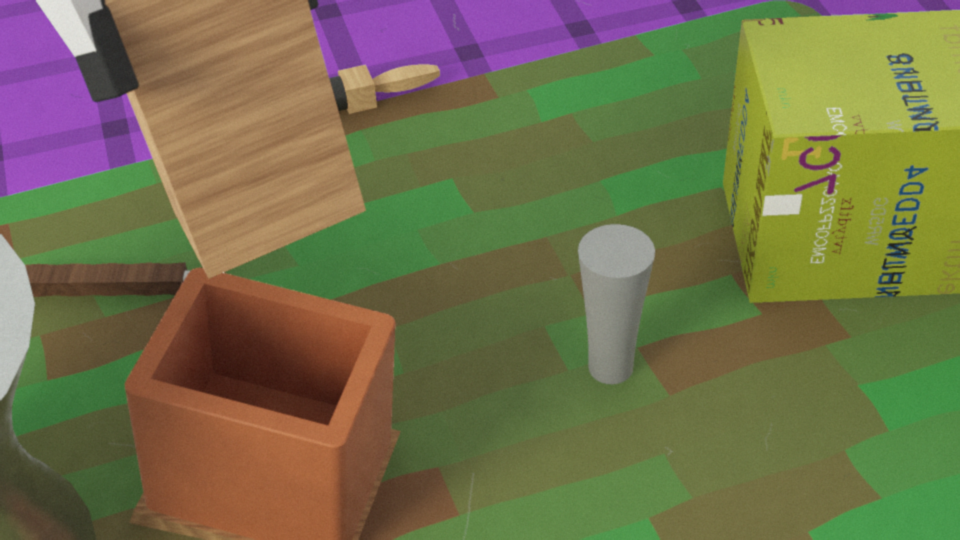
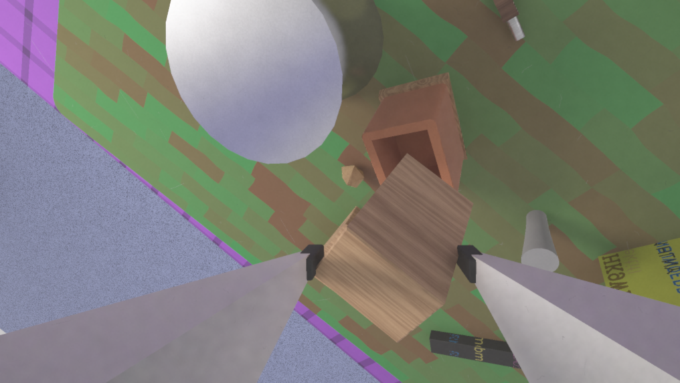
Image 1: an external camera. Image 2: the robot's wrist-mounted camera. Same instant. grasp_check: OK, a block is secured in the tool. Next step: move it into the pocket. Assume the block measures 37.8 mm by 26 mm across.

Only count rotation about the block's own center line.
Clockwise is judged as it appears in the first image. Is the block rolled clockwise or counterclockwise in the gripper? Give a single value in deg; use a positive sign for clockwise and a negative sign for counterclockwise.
34.7

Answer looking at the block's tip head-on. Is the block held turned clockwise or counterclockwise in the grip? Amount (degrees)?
Counterclockwise, 34.7°

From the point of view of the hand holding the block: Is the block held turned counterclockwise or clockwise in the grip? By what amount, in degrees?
Clockwise, 34.7°
